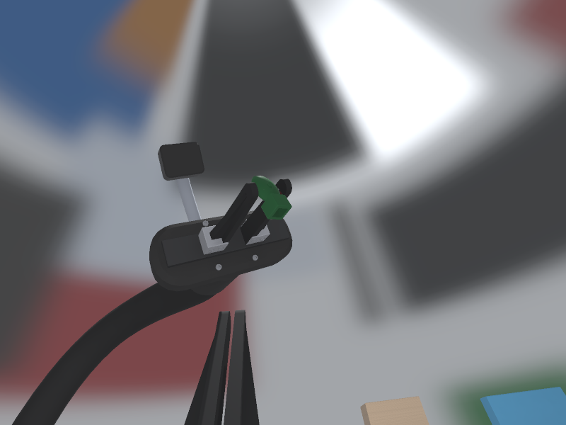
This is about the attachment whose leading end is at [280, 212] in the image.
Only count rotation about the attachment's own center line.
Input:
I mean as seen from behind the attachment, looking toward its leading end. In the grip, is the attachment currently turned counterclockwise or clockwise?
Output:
counterclockwise

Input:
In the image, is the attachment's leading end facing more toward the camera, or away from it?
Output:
toward

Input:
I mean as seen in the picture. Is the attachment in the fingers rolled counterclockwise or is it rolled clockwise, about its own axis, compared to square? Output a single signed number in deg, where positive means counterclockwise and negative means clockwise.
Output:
-17

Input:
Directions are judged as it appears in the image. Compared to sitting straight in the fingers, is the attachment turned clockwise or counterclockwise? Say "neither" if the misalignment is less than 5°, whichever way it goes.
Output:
clockwise
